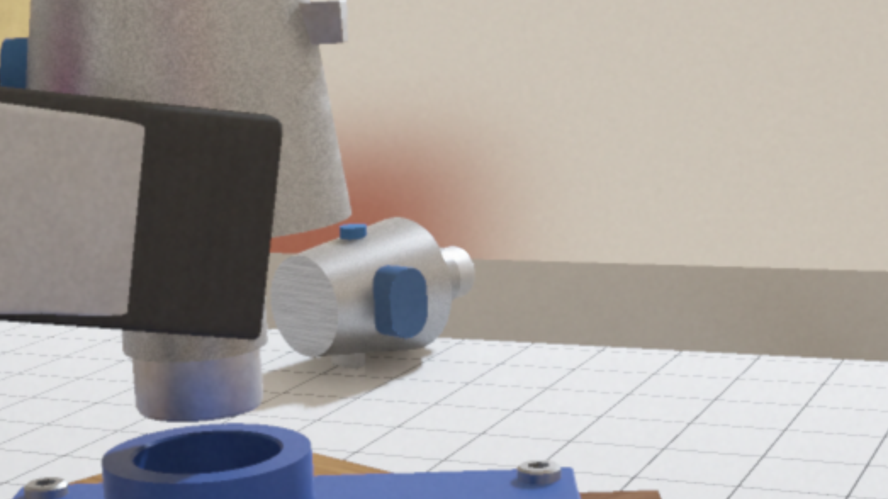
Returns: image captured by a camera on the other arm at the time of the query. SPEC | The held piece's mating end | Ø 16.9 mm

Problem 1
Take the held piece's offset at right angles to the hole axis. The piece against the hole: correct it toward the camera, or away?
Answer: toward the camera
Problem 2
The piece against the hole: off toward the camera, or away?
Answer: away
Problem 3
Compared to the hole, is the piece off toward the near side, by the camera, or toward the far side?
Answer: Toward the far side, 4.4 mm.
